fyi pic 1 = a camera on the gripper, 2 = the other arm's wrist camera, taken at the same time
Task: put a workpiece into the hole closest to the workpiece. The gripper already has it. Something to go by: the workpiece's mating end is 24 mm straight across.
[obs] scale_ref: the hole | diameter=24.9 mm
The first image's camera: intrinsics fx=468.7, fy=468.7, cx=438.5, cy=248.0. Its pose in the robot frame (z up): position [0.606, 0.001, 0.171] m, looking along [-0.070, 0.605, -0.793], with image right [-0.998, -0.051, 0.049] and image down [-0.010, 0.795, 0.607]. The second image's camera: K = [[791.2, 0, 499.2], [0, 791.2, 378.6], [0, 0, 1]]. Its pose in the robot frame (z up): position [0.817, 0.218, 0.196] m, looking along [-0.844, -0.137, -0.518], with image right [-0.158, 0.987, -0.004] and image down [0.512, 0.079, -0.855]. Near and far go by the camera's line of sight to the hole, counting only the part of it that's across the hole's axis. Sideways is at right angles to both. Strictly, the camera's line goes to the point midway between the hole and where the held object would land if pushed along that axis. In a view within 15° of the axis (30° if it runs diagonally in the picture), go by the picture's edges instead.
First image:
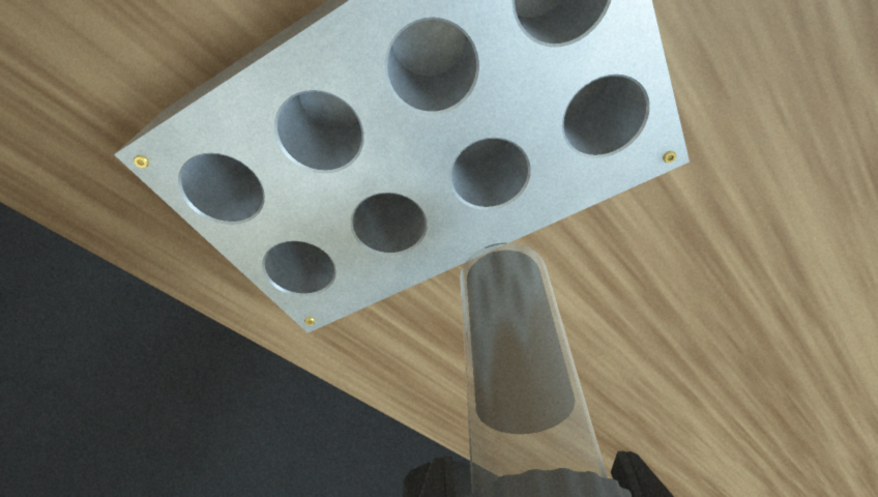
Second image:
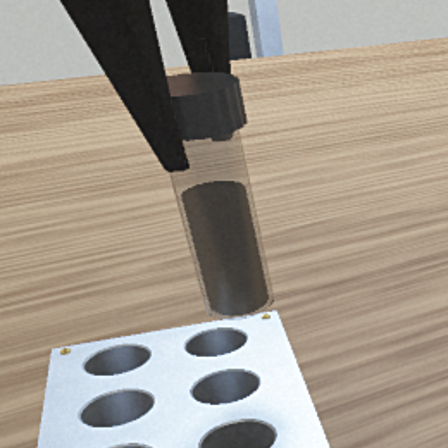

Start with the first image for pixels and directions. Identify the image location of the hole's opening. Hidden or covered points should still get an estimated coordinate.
(490, 175)

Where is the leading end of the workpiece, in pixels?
(502, 275)

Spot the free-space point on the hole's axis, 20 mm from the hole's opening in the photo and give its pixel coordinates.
(499, 209)

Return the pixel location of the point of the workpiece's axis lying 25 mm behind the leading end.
(514, 343)

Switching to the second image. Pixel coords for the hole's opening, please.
(225, 385)

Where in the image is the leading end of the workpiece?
(240, 305)

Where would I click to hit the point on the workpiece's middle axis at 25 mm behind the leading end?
(225, 240)

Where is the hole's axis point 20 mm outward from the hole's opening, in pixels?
(215, 339)

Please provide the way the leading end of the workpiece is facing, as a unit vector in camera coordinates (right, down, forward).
[0.03, 0.83, 0.56]

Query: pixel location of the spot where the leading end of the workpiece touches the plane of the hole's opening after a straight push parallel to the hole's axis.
(256, 388)

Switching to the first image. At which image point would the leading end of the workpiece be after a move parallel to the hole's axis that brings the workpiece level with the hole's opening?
(486, 207)

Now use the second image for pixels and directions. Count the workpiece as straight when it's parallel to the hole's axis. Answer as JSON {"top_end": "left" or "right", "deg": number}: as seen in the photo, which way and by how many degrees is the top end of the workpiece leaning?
{"top_end": "left", "deg": 2}

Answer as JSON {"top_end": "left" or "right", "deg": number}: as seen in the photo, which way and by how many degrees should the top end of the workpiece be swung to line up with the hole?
{"top_end": "right", "deg": 2}

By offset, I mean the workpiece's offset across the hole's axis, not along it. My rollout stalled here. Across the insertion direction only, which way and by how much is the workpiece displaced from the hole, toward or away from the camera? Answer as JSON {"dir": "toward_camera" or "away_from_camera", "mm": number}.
{"dir": "toward_camera", "mm": 6.0}

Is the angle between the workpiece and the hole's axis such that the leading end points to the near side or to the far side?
Far side

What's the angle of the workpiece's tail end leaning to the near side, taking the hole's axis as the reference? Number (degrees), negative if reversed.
2

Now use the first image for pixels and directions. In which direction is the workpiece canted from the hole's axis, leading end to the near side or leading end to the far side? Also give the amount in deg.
2 degrees to the far side
